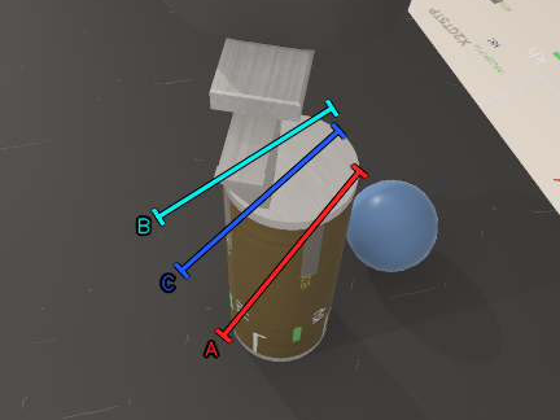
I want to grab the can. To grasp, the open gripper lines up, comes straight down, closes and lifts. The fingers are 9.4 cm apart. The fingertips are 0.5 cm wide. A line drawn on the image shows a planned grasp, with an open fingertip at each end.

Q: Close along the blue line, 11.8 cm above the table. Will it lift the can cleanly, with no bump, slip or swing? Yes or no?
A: Yes
